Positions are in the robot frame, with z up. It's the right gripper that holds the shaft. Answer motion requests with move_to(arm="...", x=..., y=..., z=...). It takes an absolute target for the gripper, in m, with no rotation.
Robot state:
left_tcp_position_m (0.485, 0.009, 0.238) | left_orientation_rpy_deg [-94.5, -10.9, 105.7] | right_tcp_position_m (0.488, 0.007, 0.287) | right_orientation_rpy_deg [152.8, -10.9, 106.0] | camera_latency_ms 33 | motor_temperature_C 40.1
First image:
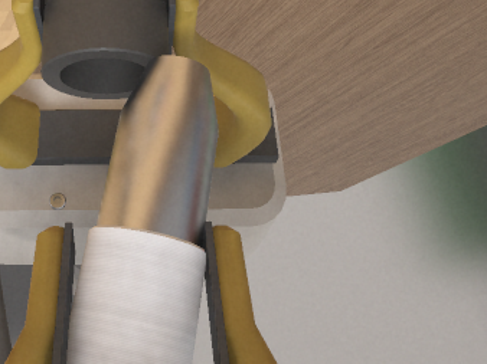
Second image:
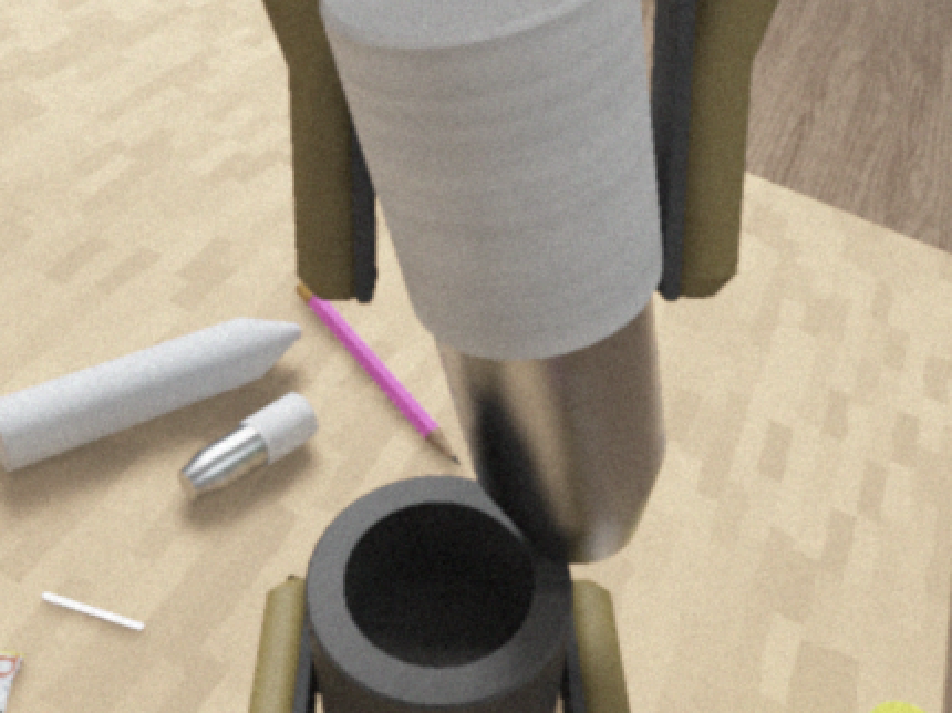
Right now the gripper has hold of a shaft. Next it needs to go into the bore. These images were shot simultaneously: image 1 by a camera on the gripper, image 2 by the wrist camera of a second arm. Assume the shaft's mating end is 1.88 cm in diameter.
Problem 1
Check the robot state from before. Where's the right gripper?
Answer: (0.488, 0.007, 0.287)
